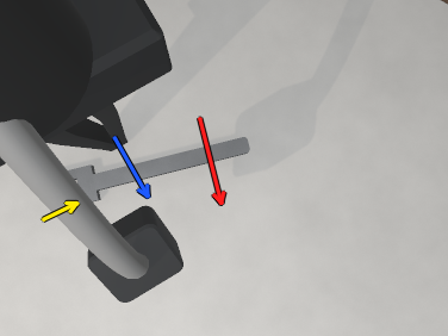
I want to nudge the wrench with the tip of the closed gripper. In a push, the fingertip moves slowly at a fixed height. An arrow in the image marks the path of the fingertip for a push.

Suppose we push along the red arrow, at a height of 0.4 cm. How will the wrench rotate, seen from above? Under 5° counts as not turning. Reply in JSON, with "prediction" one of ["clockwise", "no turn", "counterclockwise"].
{"prediction": "clockwise"}
